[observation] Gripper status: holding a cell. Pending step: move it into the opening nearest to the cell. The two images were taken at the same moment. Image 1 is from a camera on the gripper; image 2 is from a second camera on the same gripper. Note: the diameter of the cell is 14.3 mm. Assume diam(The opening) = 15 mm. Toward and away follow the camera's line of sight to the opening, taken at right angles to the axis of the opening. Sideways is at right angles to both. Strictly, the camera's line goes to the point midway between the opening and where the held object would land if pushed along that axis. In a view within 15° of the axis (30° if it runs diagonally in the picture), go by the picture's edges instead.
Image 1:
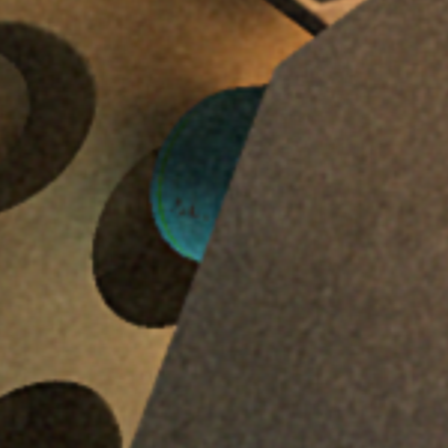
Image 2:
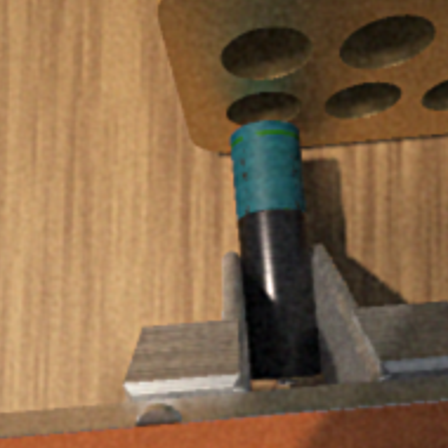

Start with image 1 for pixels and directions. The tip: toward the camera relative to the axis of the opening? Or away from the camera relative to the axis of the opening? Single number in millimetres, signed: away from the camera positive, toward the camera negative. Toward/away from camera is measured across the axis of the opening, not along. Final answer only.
1.5
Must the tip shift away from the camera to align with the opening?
no
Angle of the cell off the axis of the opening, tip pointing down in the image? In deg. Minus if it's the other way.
0
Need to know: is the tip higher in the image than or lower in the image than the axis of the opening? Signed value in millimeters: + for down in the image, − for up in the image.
-4.9
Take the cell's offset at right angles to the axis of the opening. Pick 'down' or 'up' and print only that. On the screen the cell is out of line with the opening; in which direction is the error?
up
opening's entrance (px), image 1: (185, 226)
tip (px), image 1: (232, 169)
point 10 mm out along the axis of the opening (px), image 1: (229, 236)
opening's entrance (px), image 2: (263, 110)
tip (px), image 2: (264, 134)
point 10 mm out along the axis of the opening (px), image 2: (268, 160)
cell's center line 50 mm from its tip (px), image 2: (286, 378)
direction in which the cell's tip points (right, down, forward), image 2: [-0.09, -0.99, 0.05]
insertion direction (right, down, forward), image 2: [-0.09, -0.99, 0.05]
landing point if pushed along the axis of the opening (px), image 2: (263, 122)
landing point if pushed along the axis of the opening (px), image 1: (220, 168)
